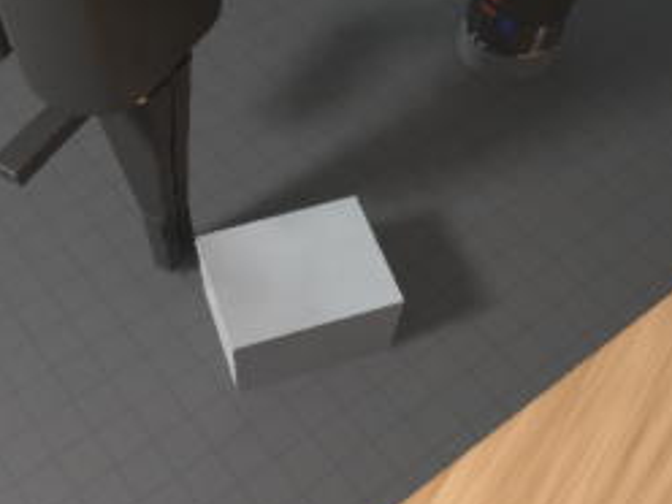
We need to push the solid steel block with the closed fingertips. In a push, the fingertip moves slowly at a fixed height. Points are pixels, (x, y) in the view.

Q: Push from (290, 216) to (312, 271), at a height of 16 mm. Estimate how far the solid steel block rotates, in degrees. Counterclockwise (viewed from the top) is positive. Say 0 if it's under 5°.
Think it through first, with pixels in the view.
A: In the view, it goes mostly down.
The center of mass is at (296, 295). Projected to the push's height, it's at (295, 302).
The push's line passes right of the center of mass.
Pushing down, right of the center of mass, turns it clockwise.
Answer: -16
